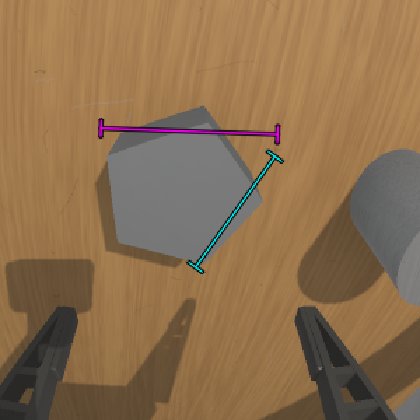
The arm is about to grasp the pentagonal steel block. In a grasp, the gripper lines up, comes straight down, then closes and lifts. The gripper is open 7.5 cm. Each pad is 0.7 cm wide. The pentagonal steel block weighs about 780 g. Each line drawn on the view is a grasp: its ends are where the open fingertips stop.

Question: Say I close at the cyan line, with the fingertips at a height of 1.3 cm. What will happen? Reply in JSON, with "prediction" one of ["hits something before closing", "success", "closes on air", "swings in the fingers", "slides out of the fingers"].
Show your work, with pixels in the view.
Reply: Open fingertips: (195, 267) and (274, 156)
Way in: clear.
The fingers overlap it by 1.9 cm from their tips.
They meet a corner or a slope.
That's too steep for friction to hold.
Answer: {"prediction": "slides out of the fingers"}
